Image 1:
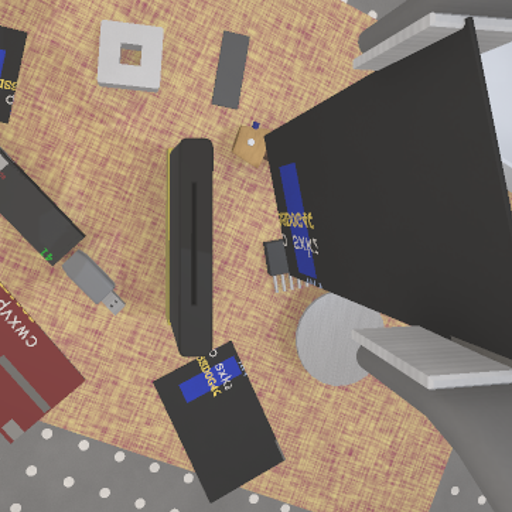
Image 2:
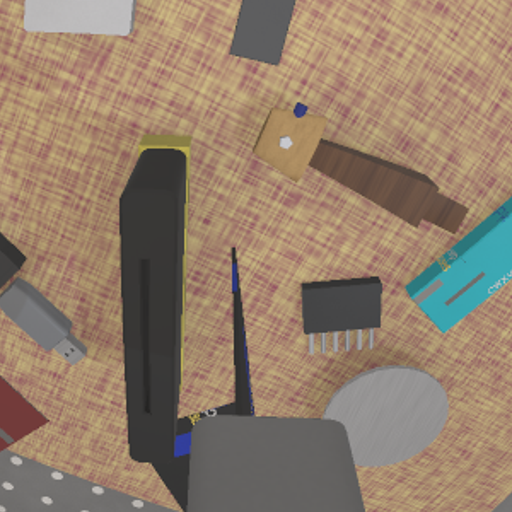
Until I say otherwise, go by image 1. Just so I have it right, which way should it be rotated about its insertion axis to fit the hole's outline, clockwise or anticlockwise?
Clockwise
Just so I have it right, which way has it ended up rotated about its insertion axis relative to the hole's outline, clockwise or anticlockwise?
Anticlockwise
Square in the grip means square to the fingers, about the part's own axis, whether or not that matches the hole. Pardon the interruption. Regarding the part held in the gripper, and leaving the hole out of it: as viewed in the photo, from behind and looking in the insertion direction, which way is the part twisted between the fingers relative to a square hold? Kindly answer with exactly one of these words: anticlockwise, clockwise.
anticlockwise
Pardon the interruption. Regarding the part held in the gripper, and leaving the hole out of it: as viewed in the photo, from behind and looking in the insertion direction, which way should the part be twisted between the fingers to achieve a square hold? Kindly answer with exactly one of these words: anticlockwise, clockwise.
clockwise
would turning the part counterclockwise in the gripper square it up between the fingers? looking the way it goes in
no
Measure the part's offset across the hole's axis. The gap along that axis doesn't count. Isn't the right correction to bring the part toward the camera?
Yes
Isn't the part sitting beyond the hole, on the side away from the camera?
Yes
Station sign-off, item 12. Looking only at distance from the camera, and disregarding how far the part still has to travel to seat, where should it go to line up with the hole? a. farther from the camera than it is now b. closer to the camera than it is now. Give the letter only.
b
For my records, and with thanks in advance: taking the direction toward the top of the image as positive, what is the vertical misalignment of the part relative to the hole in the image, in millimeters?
+26 mm
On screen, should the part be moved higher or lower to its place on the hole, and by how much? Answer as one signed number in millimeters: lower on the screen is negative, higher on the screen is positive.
-26 mm
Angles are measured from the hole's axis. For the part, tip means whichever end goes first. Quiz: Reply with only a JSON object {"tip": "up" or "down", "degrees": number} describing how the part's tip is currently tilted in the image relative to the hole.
{"tip": "down", "degrees": 2}
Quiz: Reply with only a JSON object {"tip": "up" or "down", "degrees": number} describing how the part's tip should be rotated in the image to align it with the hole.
{"tip": "up", "degrees": 2}
